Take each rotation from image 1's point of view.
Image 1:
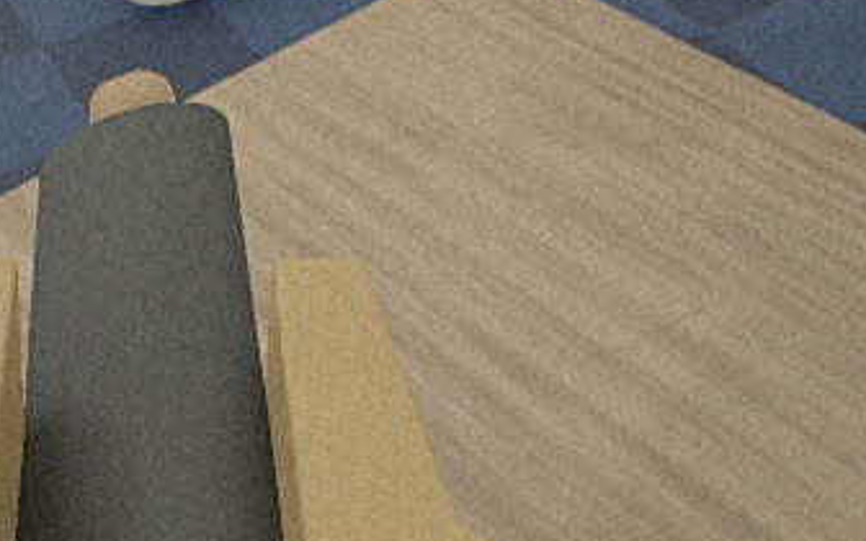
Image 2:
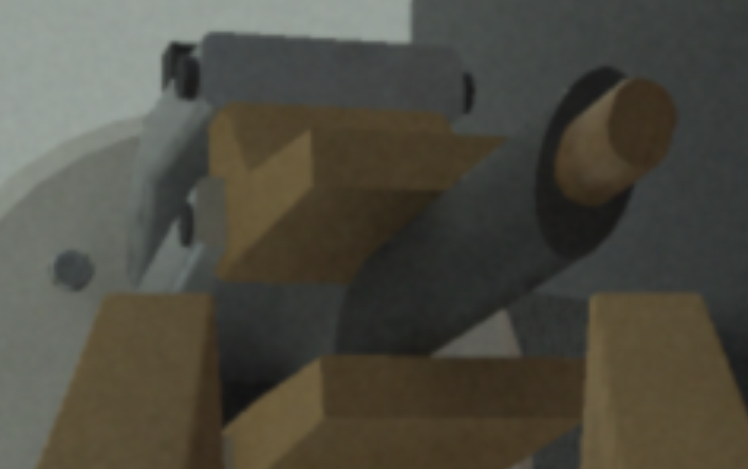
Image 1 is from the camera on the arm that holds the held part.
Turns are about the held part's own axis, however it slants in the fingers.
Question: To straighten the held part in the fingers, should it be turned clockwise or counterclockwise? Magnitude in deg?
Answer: Clockwise, 22.1°
